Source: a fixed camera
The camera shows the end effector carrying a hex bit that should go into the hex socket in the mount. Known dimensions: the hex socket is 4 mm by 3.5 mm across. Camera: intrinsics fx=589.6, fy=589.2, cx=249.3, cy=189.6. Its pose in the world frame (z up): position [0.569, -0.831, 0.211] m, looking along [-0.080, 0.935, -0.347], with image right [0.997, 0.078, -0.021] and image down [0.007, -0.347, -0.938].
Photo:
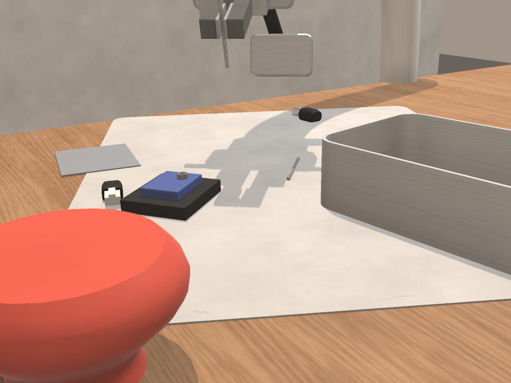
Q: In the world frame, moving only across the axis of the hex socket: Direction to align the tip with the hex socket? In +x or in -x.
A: -x

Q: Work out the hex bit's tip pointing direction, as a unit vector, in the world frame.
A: [0.09, -0.02, -1.00]

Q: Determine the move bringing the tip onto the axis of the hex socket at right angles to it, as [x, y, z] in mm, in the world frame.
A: [-34.6, -24.4, 0.0]

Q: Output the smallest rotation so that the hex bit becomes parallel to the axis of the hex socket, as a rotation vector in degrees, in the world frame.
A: [1, 5, 0]

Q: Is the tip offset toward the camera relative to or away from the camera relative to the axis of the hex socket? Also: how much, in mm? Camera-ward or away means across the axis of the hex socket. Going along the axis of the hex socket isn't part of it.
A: Can't tell exactly from this view: somewhere between 15.0 mm away and 26.0 mm away. I'd look again from closer, or from another side.

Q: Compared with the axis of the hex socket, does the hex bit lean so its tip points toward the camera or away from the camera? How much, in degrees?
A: toward, 1.8°

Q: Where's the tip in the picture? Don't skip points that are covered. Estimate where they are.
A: [227, 67]

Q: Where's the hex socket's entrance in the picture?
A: [182, 173]

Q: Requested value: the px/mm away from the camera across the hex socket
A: 0.4

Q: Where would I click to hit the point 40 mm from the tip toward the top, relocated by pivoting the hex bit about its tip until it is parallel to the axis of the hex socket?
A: [225, 12]

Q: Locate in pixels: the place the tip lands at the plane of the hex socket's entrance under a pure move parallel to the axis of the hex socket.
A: [230, 163]

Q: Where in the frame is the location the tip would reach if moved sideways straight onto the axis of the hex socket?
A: [175, 73]
